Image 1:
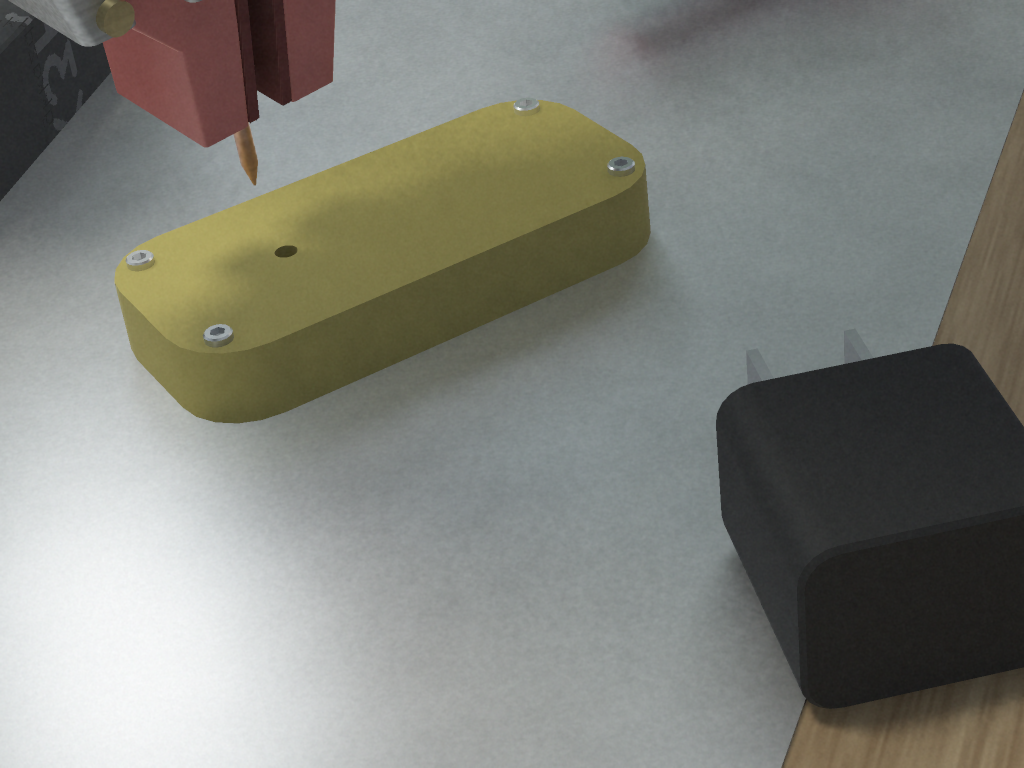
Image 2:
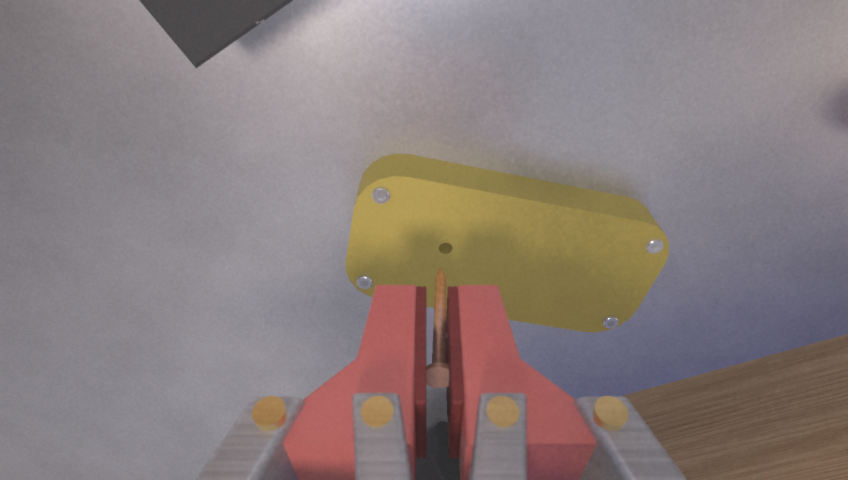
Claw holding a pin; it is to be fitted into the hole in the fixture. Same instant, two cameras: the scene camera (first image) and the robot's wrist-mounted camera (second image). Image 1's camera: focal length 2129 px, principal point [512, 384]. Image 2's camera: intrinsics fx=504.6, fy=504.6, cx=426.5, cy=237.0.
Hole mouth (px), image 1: [286, 251]
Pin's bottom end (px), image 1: [254, 184]
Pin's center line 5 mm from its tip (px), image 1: [247, 154]
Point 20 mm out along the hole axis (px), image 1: [261, 127]
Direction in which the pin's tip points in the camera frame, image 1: [0.13, 0.79, 0.60]
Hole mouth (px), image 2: [445, 248]
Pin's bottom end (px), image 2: [441, 268]
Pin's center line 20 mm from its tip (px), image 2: [439, 333]
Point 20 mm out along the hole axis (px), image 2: [448, 304]
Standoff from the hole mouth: 11 mm
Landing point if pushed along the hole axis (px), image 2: [440, 240]
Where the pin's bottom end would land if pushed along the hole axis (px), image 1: [268, 250]
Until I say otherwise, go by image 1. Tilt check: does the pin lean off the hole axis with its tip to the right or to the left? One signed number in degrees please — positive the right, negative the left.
2
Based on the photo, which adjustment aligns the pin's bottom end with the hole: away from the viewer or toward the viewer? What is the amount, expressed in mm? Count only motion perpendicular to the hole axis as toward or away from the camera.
1 mm toward
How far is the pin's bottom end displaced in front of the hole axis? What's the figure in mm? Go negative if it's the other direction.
-1
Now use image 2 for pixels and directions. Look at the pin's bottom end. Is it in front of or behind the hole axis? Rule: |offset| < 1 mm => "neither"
In front
